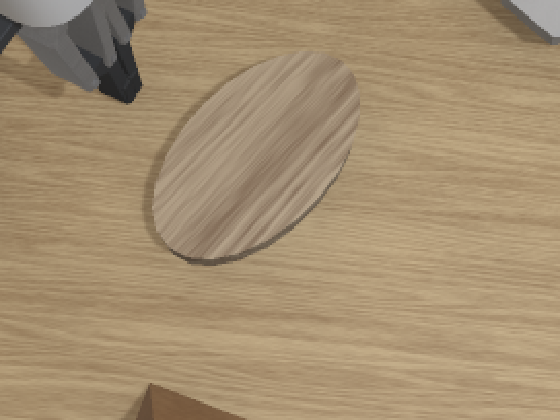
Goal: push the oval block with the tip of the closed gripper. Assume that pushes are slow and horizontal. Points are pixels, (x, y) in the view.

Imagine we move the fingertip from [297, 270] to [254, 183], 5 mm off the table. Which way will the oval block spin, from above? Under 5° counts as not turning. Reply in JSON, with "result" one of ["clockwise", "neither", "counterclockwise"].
{"result": "clockwise"}
